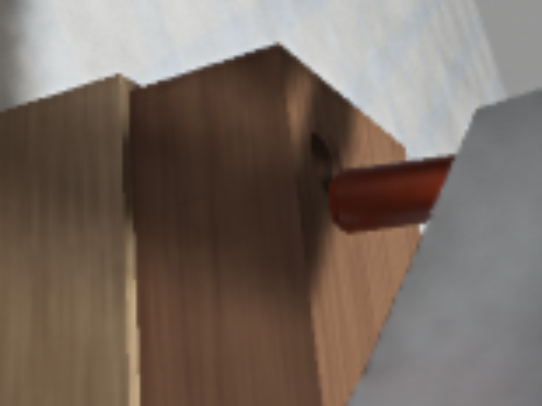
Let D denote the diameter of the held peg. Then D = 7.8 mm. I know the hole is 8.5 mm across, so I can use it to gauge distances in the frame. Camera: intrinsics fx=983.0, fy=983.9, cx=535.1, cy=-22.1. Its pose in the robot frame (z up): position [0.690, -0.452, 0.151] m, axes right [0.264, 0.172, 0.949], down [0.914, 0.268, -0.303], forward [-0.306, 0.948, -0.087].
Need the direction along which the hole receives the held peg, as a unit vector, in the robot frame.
[0.00, 0.00, -1.00]
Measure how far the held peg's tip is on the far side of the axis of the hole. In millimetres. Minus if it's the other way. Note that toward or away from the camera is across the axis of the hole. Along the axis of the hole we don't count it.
-10.7
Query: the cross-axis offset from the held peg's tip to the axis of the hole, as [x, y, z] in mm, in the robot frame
[-7.1, 9.6, 0.0]
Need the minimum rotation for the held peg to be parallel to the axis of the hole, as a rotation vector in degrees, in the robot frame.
[7, -8, 0]
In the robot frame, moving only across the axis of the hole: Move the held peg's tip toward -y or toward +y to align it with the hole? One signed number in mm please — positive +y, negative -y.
9.6
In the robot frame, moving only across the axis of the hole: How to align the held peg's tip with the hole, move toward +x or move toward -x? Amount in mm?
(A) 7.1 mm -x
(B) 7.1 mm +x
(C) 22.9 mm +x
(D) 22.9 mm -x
A
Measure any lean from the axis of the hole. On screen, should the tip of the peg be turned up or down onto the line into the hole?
down
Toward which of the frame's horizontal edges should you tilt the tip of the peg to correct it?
Toward the bottom edge
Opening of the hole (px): (327, 161)
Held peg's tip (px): (333, 203)
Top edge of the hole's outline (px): (319, 130)
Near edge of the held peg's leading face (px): (328, 205)
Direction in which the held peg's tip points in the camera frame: [-0.99, 0.14, 0.02]
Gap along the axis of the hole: 3.1 mm
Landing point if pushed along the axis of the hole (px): (310, 210)
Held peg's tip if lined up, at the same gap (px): (349, 155)
